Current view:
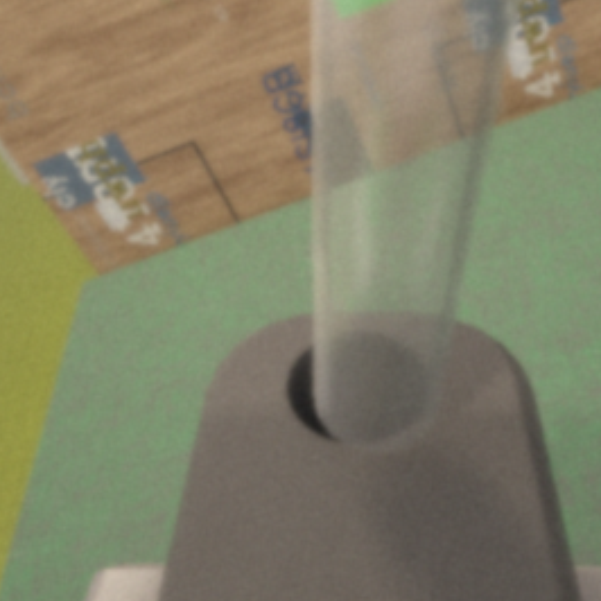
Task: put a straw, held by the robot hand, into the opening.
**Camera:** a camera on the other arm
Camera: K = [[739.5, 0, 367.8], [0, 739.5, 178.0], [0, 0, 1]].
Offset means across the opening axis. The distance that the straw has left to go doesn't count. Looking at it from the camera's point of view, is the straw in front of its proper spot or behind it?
front

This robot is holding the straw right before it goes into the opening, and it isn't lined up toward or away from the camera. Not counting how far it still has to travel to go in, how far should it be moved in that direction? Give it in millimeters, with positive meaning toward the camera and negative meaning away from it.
-4 mm

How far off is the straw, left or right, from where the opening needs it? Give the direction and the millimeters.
1 mm right

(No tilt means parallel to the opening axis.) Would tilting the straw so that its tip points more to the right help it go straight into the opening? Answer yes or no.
yes

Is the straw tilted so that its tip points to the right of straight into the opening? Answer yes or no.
no

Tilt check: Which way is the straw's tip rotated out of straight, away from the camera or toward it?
The tip is rotated 8° away from the camera.

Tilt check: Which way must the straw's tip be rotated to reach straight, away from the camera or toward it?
The tip must be rotated 8° toward the camera.
